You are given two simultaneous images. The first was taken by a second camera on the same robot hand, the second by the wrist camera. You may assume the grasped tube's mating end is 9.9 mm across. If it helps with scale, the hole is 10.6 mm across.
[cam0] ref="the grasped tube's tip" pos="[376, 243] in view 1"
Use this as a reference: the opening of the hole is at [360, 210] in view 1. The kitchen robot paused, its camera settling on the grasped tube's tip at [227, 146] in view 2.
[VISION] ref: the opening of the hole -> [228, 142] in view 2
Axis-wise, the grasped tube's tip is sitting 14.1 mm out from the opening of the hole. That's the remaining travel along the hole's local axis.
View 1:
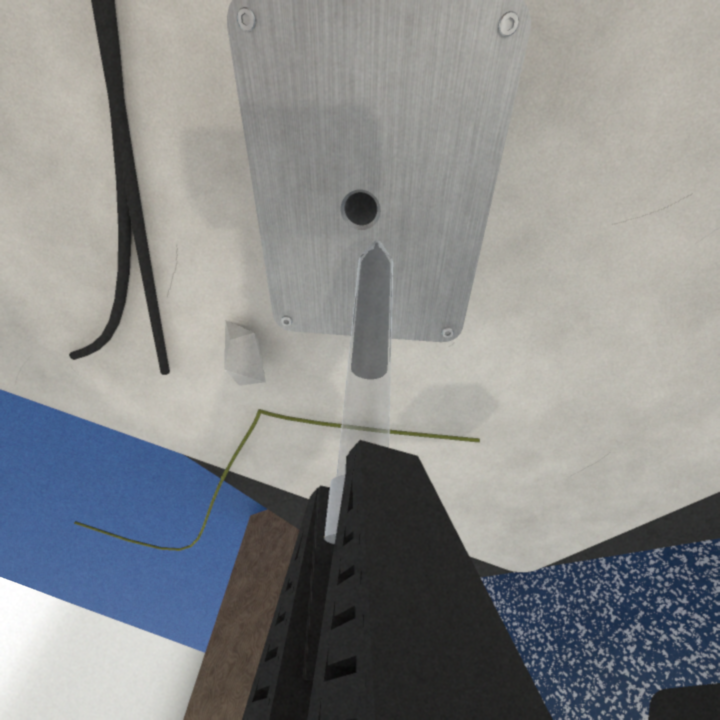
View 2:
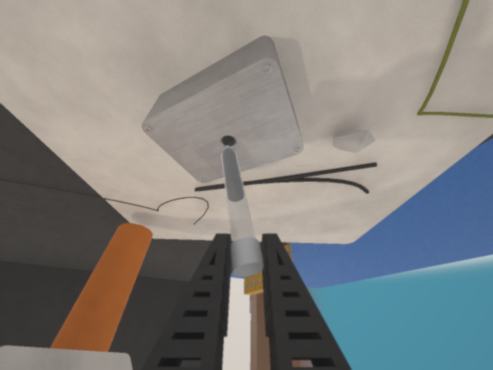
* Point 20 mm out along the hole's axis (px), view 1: [353, 236]
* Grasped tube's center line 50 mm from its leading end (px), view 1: [368, 387]
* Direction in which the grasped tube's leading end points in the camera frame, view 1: [0.07, -0.81, 0.58]
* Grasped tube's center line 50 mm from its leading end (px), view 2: [237, 203]
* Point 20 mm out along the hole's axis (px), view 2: [225, 161]
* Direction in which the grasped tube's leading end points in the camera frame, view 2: [-0.17, -0.69, 0.70]
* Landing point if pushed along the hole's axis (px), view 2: [229, 133]
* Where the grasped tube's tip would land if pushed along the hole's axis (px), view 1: [380, 225]
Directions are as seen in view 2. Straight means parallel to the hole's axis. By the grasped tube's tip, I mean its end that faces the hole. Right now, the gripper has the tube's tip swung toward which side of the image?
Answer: Left
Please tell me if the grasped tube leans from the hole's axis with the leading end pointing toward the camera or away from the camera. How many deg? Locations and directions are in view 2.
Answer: Away, 10 deg
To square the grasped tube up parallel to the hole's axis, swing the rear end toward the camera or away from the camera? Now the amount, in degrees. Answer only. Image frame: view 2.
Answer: Away, 10 deg
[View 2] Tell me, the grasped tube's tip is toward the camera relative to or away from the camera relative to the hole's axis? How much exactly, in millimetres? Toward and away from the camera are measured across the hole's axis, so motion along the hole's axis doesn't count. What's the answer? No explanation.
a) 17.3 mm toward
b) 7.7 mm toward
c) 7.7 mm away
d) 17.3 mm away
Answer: b
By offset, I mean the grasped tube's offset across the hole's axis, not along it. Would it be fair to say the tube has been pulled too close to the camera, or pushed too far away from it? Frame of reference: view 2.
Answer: pulled
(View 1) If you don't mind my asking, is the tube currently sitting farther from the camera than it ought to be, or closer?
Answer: farther
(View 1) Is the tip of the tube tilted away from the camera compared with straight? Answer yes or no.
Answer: no
